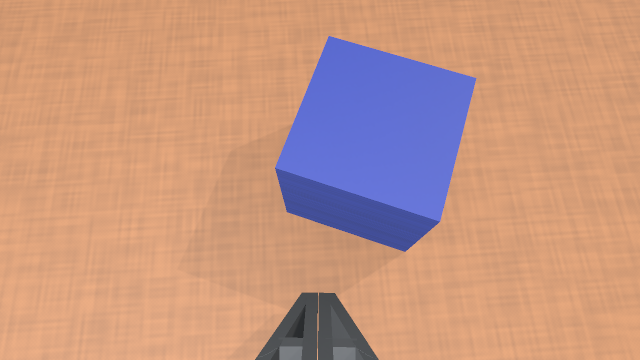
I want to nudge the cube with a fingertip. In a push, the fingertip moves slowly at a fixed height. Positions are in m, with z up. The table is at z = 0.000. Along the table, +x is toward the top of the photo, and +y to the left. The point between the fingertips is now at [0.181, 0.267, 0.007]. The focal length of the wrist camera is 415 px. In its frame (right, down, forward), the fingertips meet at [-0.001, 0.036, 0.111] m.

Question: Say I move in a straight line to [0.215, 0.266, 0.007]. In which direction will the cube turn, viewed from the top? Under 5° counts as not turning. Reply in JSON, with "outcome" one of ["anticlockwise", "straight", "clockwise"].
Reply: {"outcome": "clockwise"}

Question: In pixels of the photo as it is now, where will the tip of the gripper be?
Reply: [320, 191]

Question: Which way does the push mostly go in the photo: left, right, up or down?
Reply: up

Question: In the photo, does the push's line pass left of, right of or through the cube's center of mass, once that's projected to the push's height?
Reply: Left of it
